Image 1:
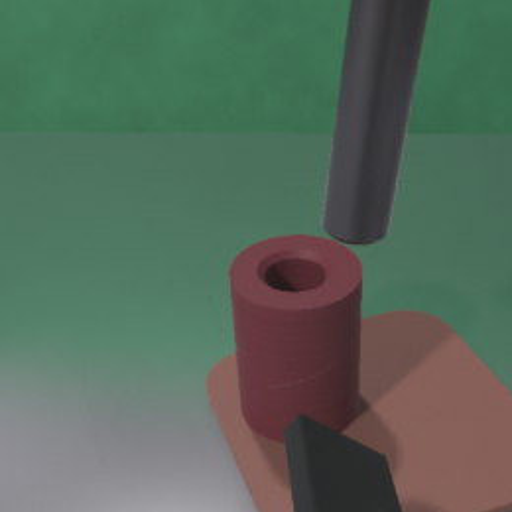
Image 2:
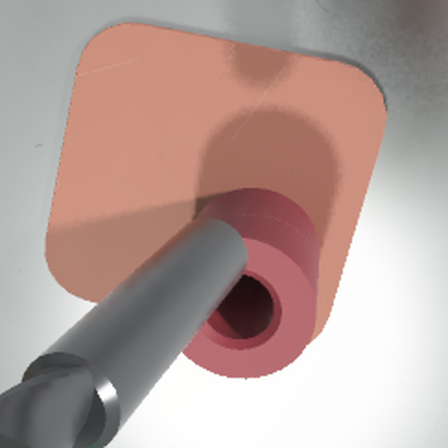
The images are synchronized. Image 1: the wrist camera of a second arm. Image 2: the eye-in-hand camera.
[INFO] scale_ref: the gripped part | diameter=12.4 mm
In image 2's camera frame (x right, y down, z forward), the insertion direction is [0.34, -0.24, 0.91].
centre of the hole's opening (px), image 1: (295,269)
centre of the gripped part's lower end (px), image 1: (353,232)
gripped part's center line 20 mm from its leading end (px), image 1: (370,128)
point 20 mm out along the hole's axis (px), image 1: (292,185)
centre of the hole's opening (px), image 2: (236,309)
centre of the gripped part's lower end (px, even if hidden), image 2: (212,251)
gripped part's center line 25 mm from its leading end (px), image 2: (164,302)
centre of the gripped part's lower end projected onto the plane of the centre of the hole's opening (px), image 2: (222,225)
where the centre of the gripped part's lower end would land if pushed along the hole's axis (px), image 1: (352,302)

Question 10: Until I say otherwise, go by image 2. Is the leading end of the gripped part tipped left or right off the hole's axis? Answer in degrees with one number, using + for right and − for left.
8.3

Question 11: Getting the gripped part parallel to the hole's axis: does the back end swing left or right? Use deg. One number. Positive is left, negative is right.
-8.3

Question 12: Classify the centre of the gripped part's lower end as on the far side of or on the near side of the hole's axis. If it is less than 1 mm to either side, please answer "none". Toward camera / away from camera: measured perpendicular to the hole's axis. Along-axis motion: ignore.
near side

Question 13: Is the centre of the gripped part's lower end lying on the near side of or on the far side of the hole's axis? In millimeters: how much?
14.8 mm to the near side

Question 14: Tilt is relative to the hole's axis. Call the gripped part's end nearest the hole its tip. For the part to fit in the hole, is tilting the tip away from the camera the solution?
Yes
